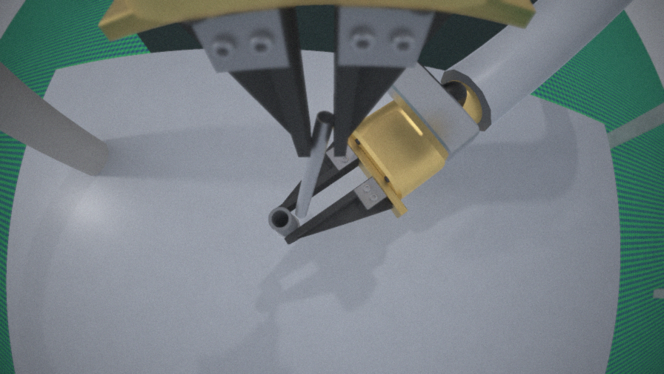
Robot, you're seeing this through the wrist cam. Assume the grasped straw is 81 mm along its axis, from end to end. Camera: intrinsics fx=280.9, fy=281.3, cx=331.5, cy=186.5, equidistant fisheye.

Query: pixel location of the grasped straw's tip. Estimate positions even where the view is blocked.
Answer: (300, 213)

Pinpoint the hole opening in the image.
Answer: (280, 218)

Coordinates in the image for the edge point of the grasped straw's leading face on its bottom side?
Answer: (300, 218)

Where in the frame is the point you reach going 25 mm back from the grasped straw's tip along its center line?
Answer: (306, 192)

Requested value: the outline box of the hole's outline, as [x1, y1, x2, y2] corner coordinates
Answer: [271, 210, 288, 227]

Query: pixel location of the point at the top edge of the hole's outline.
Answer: (280, 210)

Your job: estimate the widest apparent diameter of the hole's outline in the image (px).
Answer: 17

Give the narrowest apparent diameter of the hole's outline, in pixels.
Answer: 17

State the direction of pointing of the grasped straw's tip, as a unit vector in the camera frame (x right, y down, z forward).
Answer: [-0.21, 0.52, 0.83]

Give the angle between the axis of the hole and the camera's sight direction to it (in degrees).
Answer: 15

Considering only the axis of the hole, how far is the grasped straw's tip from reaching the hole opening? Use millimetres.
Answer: Can't tell exactly when looking along the axis: probably 0 to 13 mm. A look from the side would help.

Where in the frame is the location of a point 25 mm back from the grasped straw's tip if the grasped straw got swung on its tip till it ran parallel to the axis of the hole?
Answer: (295, 203)

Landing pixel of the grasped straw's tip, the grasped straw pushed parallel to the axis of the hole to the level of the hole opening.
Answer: (302, 215)

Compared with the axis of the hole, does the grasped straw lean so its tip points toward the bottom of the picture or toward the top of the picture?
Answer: Down

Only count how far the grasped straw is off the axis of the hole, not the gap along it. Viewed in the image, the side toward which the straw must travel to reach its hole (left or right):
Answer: Left

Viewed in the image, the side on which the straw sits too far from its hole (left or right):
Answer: Right

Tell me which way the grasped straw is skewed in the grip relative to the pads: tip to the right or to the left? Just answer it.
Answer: Left

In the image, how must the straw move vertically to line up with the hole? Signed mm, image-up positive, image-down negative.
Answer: -2.1 mm
